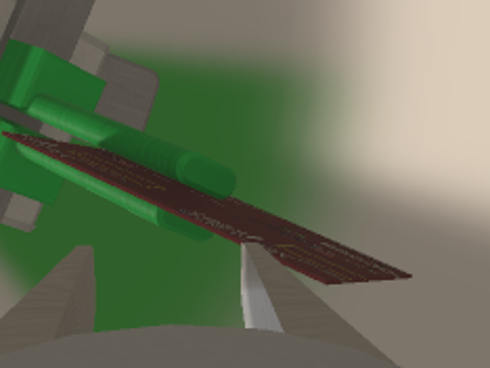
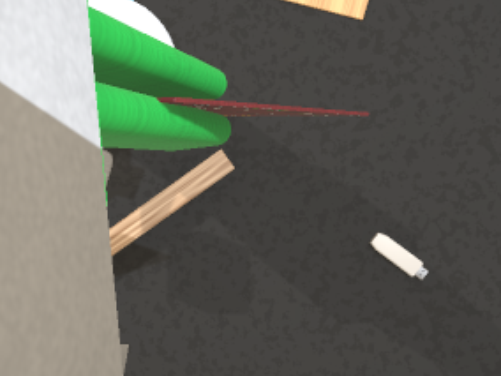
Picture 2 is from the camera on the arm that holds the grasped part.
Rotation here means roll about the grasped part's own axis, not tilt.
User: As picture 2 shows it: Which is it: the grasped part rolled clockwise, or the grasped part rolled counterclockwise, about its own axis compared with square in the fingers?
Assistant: Clockwise
